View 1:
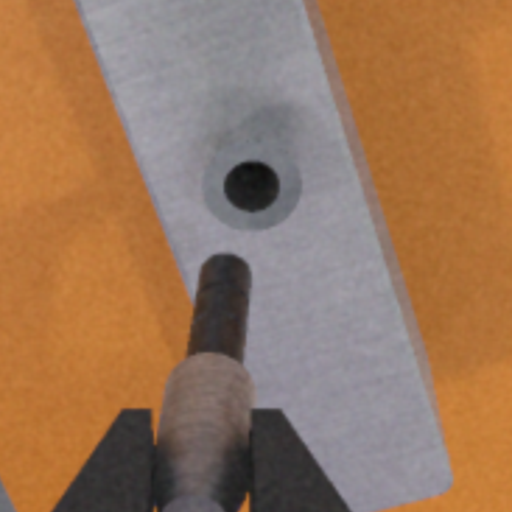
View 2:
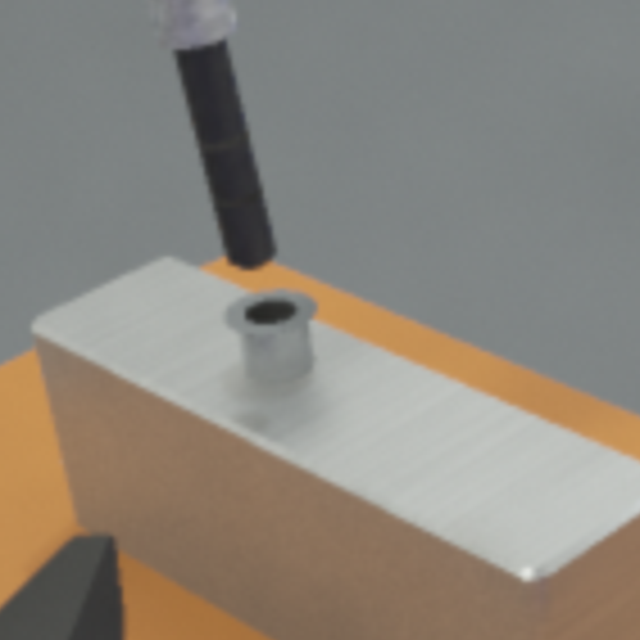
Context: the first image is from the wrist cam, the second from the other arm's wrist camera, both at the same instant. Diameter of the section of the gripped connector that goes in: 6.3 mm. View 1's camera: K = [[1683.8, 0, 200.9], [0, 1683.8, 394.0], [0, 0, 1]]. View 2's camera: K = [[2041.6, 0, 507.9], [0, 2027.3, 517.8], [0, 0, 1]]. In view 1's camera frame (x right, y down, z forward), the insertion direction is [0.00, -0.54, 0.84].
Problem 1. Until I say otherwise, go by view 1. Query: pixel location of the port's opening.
(251, 186)
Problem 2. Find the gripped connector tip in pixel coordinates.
(225, 273)
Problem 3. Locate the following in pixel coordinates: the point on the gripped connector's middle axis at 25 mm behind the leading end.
(213, 371)
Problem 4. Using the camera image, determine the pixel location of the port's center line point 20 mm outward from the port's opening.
(255, 262)
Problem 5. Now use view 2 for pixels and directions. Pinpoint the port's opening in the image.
(270, 312)
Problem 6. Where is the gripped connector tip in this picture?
(253, 262)
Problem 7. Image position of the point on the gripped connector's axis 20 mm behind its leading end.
(216, 113)
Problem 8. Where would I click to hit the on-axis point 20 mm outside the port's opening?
(249, 172)
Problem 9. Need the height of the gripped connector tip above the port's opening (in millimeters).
11.1 mm
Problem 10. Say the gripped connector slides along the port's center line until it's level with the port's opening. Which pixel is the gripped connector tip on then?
(265, 338)
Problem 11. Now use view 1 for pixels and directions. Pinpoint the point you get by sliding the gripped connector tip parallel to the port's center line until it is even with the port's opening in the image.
(225, 231)
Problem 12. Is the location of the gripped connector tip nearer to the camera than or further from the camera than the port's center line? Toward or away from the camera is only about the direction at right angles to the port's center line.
Further
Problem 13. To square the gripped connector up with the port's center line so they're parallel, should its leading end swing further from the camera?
No
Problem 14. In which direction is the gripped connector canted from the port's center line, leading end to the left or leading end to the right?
Right
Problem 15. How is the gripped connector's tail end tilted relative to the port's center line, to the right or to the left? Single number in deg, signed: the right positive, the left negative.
-3
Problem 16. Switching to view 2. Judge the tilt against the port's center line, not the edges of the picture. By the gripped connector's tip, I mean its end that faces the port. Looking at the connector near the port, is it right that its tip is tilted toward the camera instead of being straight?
Yes
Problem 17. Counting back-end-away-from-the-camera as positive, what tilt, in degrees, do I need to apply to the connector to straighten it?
-2 degrees
